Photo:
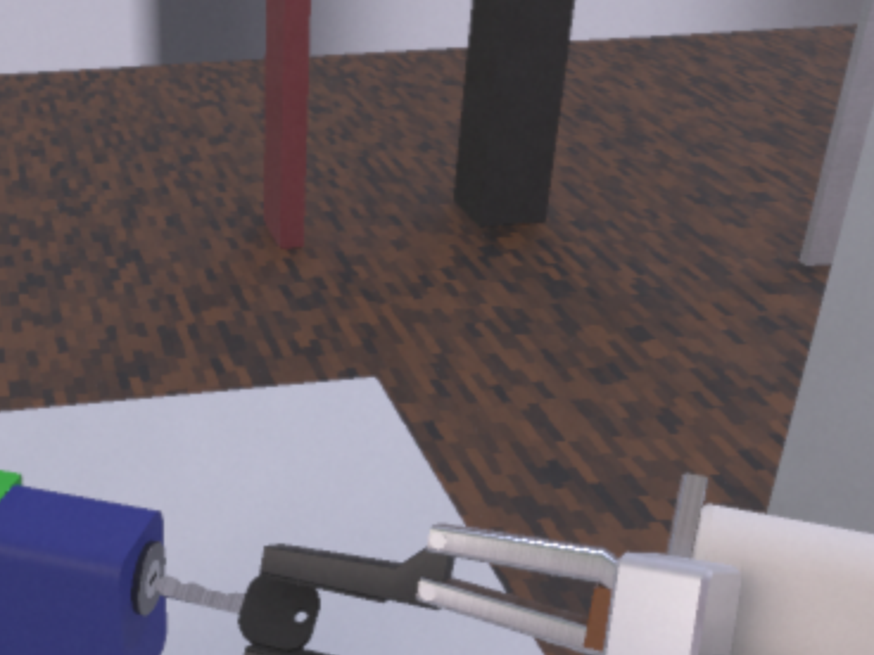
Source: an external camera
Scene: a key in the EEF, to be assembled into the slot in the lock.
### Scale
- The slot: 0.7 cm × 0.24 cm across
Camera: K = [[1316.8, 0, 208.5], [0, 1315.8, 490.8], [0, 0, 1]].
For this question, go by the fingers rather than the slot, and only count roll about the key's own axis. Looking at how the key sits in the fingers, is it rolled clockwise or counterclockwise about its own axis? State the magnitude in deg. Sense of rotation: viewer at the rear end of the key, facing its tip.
Unclear from this view: somewhere between 37° clockwise and 15° counterclockwise. I'd look again from closer, or from another side.

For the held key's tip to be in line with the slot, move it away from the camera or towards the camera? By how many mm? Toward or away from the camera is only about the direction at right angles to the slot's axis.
Hard to tell from this view: probably between 13.0 mm away and 24.0 mm away. A closer look or another angle would help.

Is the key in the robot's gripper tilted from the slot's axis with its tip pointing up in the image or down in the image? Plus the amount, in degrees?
up, 1°

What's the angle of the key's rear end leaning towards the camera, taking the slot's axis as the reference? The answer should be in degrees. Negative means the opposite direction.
+1

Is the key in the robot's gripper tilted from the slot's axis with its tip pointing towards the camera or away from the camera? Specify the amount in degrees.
away, 1°

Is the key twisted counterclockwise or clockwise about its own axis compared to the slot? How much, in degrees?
Unclear from this view: probably between 7° counterclockwise and 59° counterclockwise. I'd look again from closer, or from another side.

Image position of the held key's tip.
(156, 583)

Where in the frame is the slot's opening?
(152, 578)

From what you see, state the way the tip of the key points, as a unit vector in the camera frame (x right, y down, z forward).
[-0.94, -0.19, 0.29]

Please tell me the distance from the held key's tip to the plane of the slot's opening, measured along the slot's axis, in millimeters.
7.0 mm

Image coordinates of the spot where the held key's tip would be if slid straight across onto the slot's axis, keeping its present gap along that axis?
(172, 582)

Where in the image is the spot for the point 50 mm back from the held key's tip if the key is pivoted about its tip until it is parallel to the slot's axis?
(310, 614)

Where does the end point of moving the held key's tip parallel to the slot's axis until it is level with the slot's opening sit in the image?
(135, 579)
